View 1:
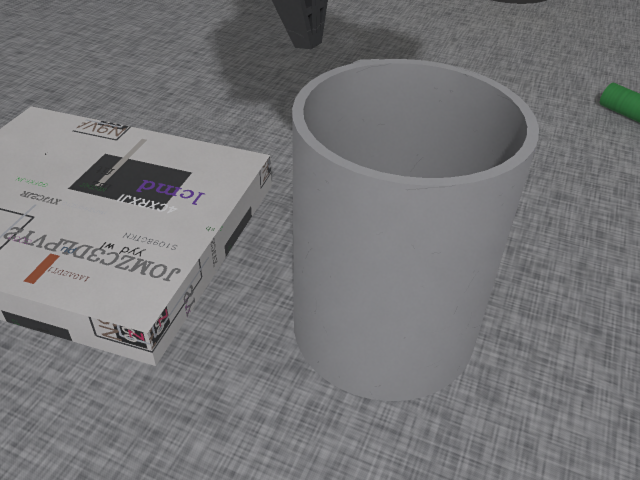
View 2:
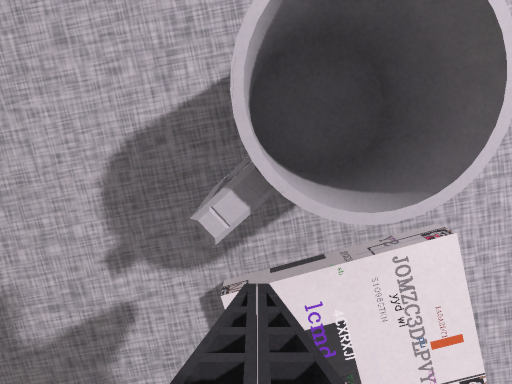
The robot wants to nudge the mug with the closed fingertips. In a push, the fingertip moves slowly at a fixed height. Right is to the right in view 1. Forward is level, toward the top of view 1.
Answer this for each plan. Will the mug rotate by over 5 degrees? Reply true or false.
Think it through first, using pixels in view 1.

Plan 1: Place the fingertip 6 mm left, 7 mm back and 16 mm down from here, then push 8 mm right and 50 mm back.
Center of mass: (390, 236)
Path: (293, 90) to (311, 161)
Looking along the push, its line passes 31 mm right of the center of mass.
Pushing on the right turns it counterclockwise.
Answer: true
